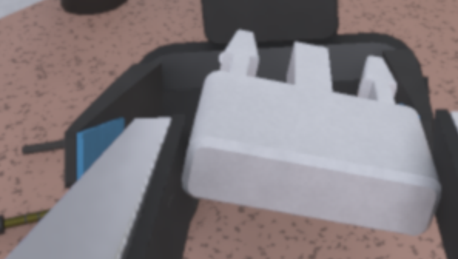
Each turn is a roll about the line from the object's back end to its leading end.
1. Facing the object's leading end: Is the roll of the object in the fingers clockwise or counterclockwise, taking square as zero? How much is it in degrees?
Counterclockwise, 14 degrees
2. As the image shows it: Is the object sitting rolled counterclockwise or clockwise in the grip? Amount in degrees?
Clockwise, 14 degrees
